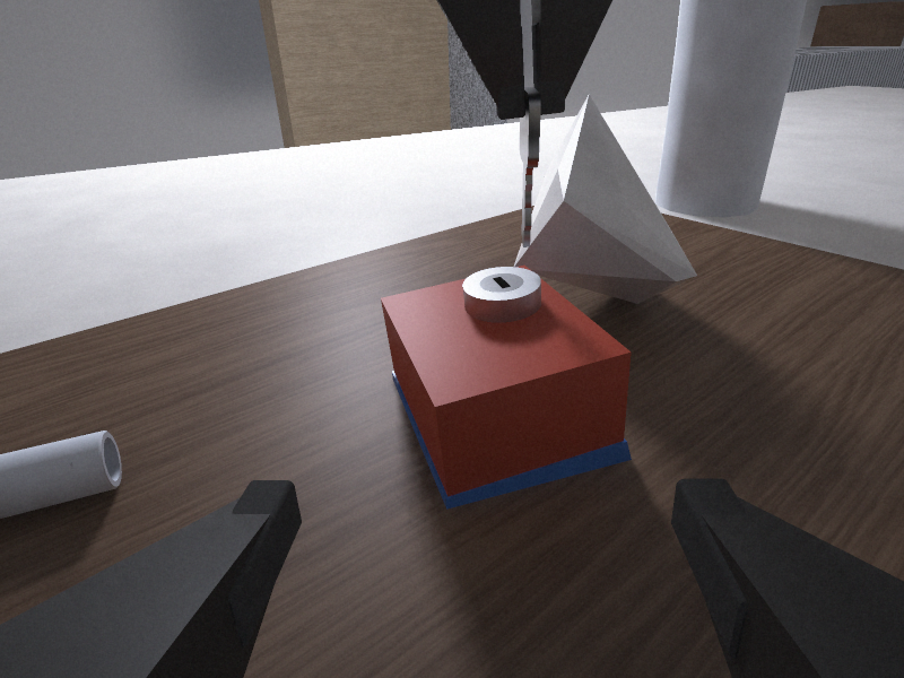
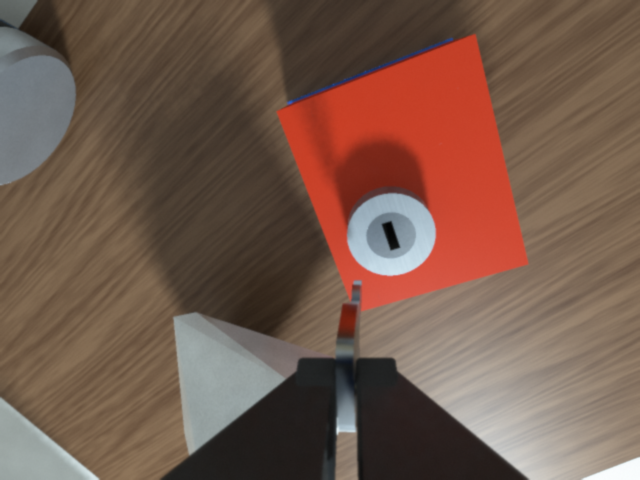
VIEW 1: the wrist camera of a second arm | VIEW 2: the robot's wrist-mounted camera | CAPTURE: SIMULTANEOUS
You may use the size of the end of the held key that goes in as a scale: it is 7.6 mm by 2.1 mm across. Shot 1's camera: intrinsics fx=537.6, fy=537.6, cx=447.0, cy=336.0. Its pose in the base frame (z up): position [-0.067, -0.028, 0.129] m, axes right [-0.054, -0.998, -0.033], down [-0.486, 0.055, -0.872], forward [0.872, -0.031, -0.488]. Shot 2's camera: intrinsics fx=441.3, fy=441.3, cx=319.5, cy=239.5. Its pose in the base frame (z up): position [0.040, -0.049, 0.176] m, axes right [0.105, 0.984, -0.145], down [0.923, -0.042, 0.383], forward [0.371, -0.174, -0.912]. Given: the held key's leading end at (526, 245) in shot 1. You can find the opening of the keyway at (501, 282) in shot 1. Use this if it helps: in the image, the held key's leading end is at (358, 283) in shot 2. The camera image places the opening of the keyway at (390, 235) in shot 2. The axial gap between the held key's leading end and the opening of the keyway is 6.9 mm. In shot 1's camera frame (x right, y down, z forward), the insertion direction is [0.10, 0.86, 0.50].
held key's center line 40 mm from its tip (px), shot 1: (529, 113)
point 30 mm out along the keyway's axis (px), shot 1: (496, 186)
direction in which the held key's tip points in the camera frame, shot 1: [0.05, 0.85, 0.52]
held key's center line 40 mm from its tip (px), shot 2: (347, 376)
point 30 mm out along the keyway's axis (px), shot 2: (401, 285)
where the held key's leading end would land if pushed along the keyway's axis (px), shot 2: (358, 273)
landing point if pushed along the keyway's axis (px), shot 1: (526, 265)

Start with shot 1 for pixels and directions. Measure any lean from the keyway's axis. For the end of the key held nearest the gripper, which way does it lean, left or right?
right

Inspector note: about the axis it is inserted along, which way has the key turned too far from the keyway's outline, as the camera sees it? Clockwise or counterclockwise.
clockwise

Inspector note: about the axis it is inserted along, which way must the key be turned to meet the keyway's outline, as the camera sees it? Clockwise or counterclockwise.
counterclockwise

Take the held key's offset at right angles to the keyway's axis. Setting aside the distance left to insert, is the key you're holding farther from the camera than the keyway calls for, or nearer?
Farther

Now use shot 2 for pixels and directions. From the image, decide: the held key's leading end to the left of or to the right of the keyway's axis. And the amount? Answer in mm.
left, 10.1 mm
